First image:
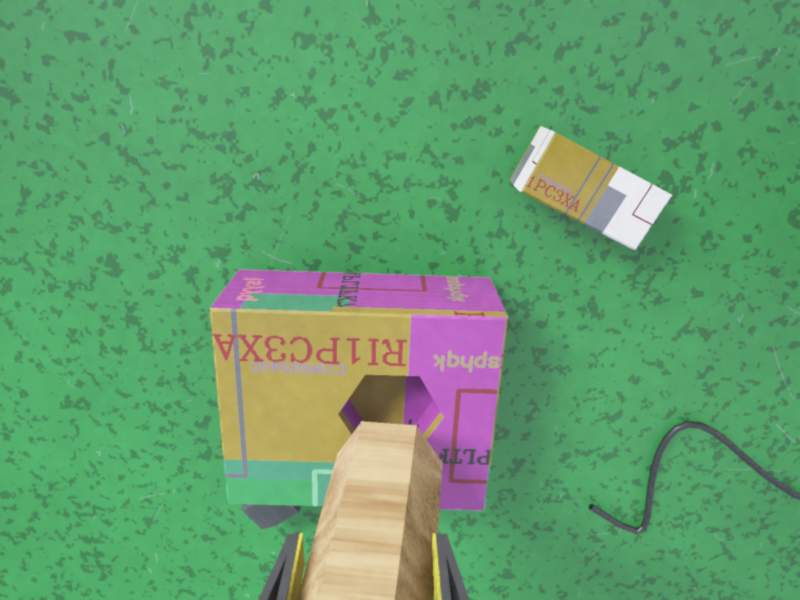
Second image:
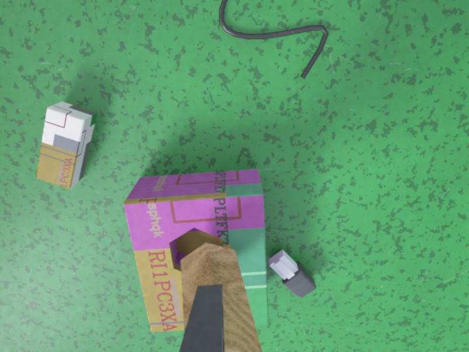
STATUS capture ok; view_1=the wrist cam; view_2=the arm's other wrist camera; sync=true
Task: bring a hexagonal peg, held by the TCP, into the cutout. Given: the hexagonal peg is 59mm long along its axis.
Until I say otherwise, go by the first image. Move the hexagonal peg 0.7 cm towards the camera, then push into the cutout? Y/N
No. Swing the hexagonal peg's back end 7° right and 9° towards the camera, pivoting on its tip. Then make that move, and push it straight in.
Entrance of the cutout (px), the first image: [390, 415]
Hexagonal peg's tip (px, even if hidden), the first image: [390, 455]
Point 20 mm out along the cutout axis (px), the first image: [390, 455]
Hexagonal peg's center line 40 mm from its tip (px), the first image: [369, 576]
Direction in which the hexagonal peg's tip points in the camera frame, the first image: [0.12, -0.51, 0.85]
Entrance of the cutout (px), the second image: [197, 254]
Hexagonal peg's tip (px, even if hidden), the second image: [209, 265]
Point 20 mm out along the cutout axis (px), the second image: [193, 278]
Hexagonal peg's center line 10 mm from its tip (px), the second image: [212, 279]
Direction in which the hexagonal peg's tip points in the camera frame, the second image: [-0.16, -0.47, 0.87]
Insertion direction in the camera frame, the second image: [0.00, -0.38, 0.93]
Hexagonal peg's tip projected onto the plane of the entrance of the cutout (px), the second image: [210, 253]
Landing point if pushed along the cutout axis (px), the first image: [390, 435]
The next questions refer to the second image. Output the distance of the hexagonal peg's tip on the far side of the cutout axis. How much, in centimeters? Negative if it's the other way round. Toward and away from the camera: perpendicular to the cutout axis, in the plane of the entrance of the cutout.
-0.1
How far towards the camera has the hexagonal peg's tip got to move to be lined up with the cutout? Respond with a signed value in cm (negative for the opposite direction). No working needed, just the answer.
-0.1
